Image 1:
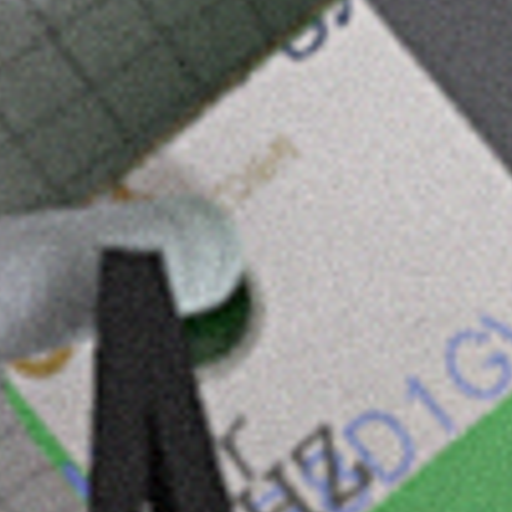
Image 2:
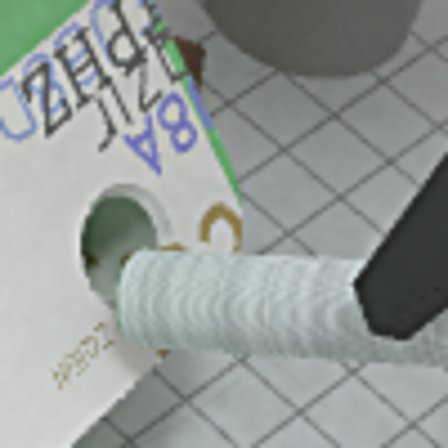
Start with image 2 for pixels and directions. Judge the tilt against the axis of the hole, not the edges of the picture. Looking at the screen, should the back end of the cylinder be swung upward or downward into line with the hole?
upward

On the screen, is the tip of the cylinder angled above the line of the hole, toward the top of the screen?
Yes

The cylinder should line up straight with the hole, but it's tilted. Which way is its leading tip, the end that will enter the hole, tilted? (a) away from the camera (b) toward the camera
b

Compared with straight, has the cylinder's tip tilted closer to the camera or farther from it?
Closer to the camera.

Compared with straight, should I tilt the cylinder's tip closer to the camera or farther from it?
Farther from the camera.

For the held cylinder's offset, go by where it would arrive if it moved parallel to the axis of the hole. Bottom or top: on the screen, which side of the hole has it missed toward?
bottom

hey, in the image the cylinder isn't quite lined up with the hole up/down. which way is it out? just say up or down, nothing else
down

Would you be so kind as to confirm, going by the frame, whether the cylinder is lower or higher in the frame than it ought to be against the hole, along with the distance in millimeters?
Lower, 5 mm

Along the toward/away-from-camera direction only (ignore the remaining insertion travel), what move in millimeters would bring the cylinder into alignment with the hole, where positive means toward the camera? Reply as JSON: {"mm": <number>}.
{"mm": -1}

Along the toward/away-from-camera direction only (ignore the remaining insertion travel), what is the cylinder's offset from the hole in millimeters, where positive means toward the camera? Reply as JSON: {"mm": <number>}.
{"mm": 1}
